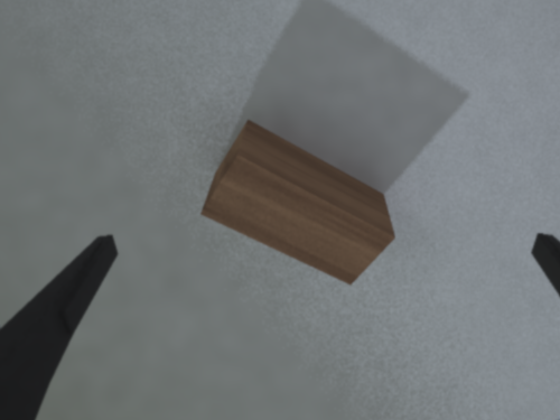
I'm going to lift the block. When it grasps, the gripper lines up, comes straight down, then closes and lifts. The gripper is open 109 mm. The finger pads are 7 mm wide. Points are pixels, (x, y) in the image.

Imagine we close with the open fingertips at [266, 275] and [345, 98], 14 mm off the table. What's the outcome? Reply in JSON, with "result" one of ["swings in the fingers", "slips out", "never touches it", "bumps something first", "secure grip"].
{"result": "secure grip"}
